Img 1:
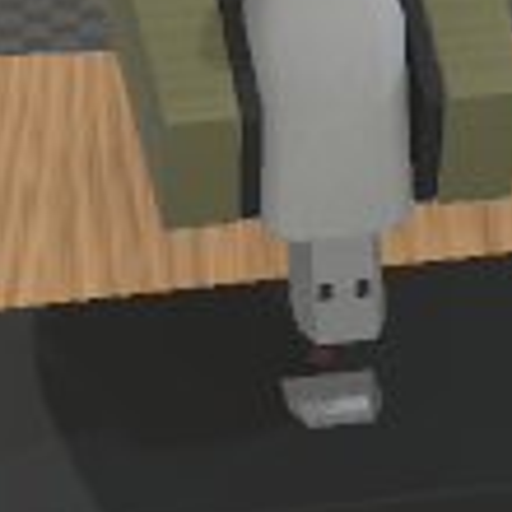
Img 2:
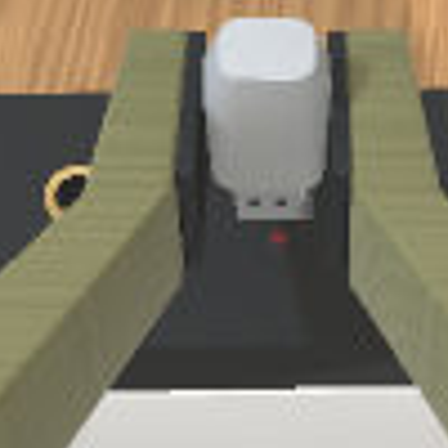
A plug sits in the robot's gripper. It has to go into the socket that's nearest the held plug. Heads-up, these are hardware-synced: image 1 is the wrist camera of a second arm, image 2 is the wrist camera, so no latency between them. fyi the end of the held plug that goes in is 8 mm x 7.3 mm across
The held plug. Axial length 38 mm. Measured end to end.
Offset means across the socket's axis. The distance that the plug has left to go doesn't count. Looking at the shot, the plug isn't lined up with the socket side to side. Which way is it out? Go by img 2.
Left
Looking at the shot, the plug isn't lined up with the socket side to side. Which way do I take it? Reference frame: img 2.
Right
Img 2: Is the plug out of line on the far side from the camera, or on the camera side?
On the camera side, 3.0 mm.
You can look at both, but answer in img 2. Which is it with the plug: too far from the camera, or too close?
Too close to the camera, 3.0 mm.
